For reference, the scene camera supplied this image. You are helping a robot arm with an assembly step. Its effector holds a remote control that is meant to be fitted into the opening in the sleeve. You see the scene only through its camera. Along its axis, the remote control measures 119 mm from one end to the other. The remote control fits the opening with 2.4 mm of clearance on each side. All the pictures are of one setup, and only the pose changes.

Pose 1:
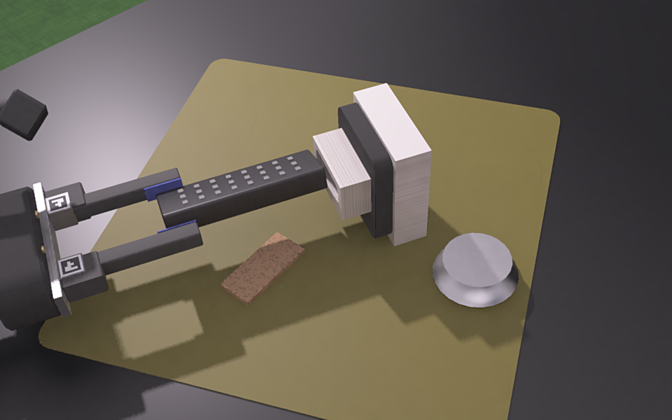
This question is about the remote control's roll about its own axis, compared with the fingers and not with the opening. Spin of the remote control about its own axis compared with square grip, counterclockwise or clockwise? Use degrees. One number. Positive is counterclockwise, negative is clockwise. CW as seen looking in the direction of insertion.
+21
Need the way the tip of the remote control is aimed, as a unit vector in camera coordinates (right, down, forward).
[0.93, -0.29, 0.21]
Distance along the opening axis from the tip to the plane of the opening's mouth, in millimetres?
2.7 mm

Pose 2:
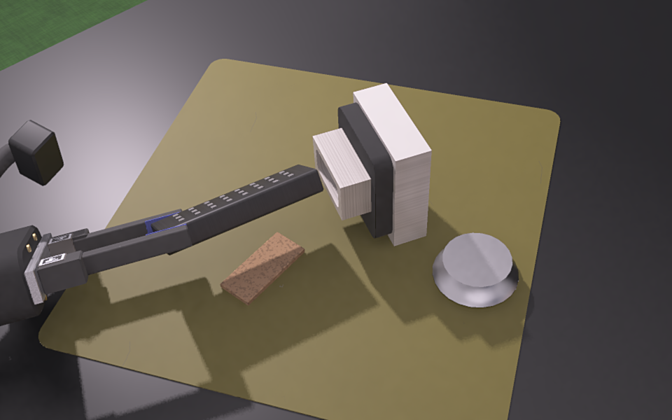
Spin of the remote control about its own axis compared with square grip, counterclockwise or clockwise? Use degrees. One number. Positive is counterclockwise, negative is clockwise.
0
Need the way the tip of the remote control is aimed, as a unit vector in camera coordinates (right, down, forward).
[0.88, -0.38, 0.30]
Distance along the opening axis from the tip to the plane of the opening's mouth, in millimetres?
10.6 mm

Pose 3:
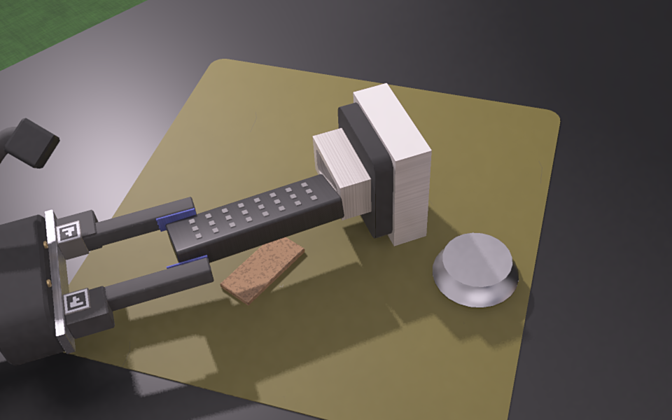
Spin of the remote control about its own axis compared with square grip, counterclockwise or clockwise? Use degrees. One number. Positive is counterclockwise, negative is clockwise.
+16
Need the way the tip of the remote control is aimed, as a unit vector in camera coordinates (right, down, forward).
[0.92, -0.31, 0.23]
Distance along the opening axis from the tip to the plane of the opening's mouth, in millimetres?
1.9 mm

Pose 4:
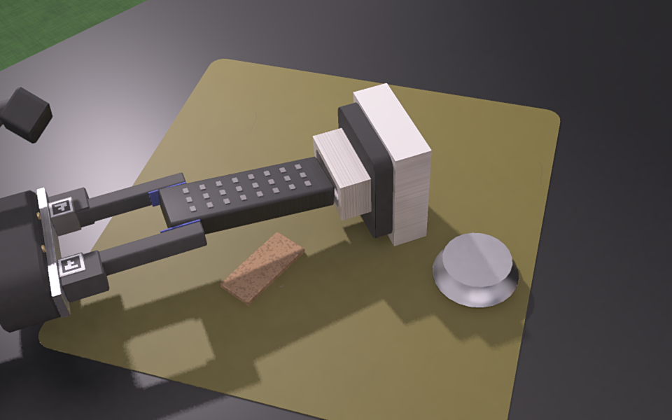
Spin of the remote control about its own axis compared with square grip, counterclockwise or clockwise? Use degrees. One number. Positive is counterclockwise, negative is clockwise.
0
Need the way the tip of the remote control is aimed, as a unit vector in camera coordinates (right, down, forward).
[0.93, -0.22, 0.30]
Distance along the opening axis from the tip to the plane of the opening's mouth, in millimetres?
1.4 mm
